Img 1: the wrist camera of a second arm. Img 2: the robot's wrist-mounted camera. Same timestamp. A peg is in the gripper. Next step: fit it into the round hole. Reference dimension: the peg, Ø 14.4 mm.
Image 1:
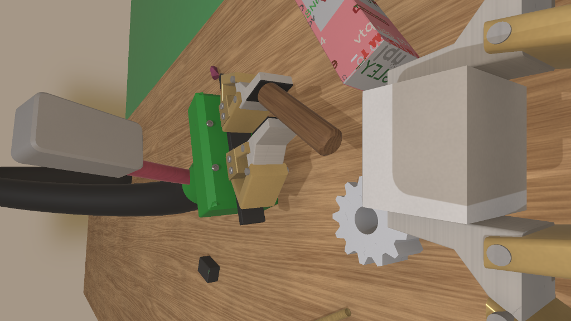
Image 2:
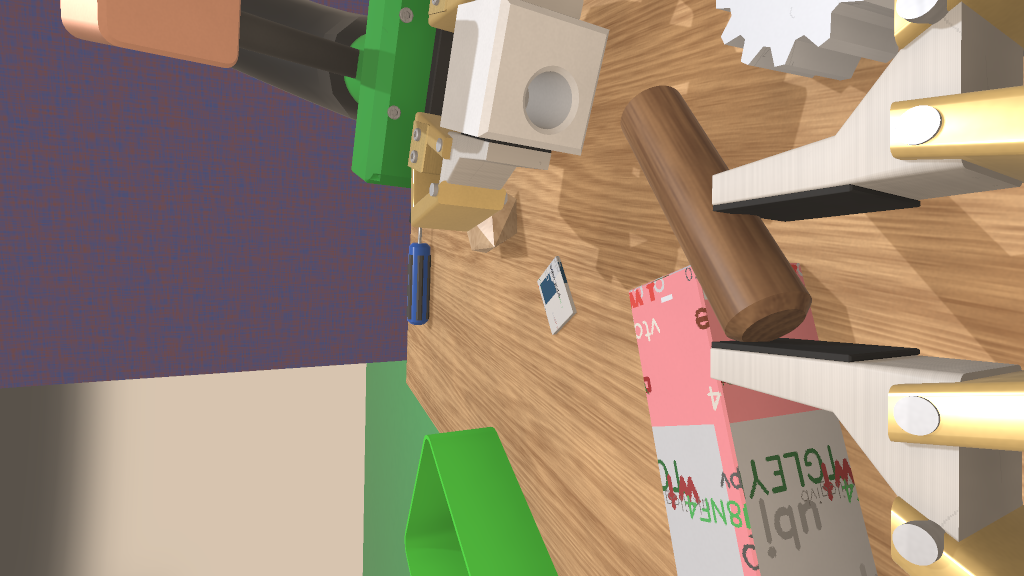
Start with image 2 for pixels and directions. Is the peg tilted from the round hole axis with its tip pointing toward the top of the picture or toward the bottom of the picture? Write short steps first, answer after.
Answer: Tip at (648, 108)
50 mm back along its center line: (746, 280)
If it were straight, that would be at (868, 130)
The difference has a component of 166.8 px toward the bottom of the picture
At about 6.28 px/mm, that's 166.8 / 6.28 = 26.6 mm
Its back end leans asin(26.6 / 50) = 32° that way, so its tip points toward the top of the picture
So: Up
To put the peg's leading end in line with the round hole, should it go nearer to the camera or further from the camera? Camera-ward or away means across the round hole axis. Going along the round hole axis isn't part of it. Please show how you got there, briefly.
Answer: Image 2: tip at (648, 108), round hole at (551, 101)
Image 1: tip at (333, 145), round hole at (397, 137)
Let g be the gap along the axis, d the offset away from image 2's camera, and s the offset downward in image 2
s ≈ -0.5 mm
In image 2 it looks 22.2 mm out along the axis: 0.52 g + 0.86 d = 22.2
In image 1 it looks 27.4 mm out along the axis: 0.82 g - 0.57 d - 0.11 s = 27.4
Solving: g = 36.1 mm, d = 4.0 mm
So: Nearer
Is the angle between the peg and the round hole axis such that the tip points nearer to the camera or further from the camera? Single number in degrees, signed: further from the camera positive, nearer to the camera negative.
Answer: 10
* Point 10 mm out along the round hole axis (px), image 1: (373, 139)
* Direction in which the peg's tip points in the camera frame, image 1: [0.53, 0.54, -0.65]
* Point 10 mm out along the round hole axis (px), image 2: (570, 103)
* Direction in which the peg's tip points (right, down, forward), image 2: [-0.19, -0.79, 0.58]
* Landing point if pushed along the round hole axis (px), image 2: (563, 100)
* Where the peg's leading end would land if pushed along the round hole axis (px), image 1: (403, 140)
